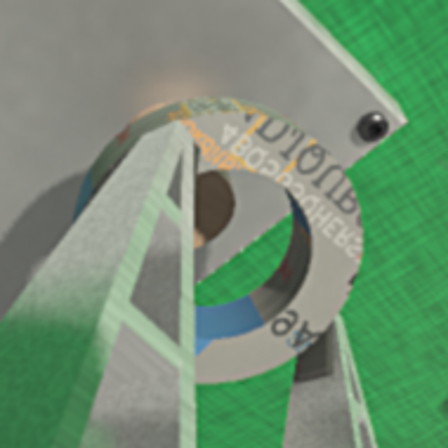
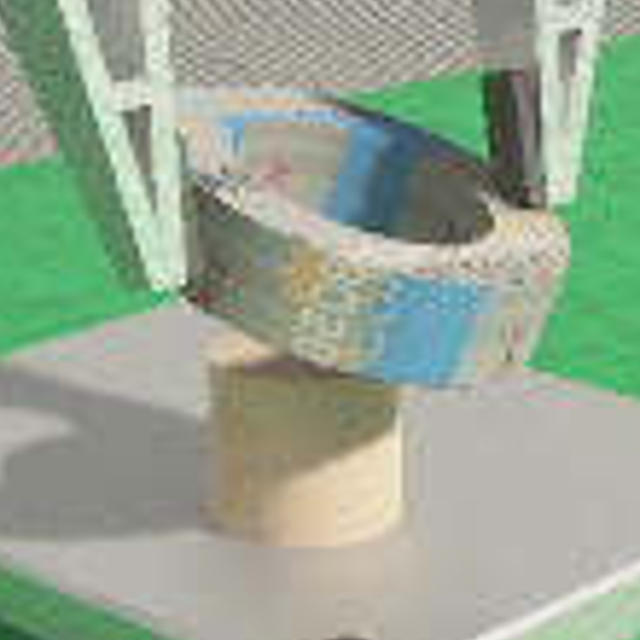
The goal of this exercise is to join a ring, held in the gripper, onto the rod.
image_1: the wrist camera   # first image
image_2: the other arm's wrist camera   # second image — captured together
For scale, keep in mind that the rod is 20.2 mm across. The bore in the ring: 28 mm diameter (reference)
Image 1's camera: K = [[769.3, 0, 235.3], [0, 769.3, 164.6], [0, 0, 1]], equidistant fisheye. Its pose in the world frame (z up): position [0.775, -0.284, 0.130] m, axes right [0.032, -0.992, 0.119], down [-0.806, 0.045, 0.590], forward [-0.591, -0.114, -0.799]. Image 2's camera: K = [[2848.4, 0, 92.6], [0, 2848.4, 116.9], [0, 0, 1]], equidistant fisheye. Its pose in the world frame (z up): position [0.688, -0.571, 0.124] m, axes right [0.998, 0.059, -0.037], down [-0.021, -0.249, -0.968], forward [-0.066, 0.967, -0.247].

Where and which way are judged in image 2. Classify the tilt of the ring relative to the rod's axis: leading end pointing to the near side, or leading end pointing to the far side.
Far side
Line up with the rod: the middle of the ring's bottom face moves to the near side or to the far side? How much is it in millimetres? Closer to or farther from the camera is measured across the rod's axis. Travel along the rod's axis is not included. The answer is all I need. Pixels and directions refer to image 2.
4.6 mm to the far side
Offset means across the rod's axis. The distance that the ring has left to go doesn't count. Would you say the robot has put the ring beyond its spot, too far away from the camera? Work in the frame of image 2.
No
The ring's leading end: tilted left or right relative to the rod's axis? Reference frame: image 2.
Left
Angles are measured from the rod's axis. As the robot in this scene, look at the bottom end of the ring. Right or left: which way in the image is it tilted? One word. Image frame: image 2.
left
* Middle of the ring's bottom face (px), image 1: (209, 230)
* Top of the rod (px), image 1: (177, 207)
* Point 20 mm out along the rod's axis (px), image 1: (185, 290)
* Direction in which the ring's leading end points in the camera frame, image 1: [-0.22, -0.29, 0.93]
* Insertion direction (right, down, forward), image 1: [-0.12, -0.59, 0.80]
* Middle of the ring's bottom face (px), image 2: (328, 276)
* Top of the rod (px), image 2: (303, 349)
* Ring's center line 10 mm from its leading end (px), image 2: (359, 190)
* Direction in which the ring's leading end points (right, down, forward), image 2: [-0.28, 0.89, 0.35]
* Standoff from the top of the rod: 9.4 mm
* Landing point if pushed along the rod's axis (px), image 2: (329, 363)
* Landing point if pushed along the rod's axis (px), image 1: (204, 194)
